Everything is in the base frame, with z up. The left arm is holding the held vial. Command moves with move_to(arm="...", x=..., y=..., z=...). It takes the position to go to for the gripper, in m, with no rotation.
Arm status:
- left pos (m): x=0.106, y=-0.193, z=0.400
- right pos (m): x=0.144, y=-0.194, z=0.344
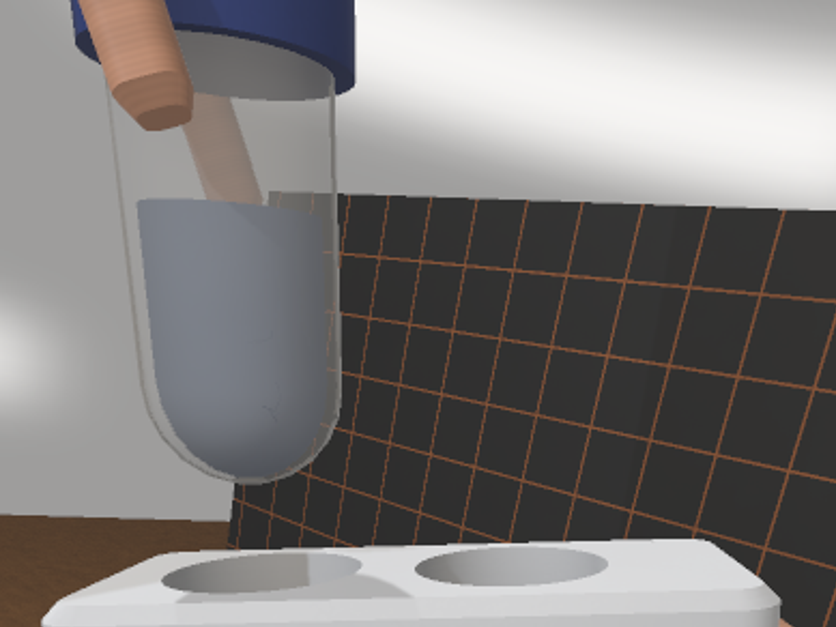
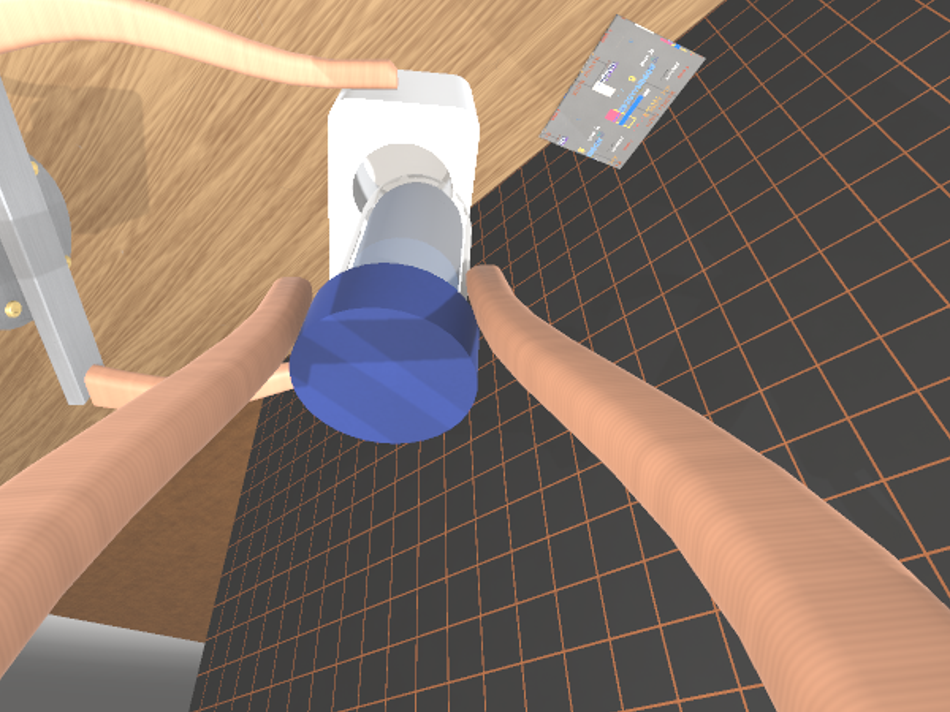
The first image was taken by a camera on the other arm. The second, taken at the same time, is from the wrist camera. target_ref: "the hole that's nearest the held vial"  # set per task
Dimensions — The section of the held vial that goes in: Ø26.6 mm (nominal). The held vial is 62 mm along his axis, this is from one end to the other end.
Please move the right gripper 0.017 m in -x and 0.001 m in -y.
move_to(arm="right", x=0.127, y=-0.195, z=0.344)
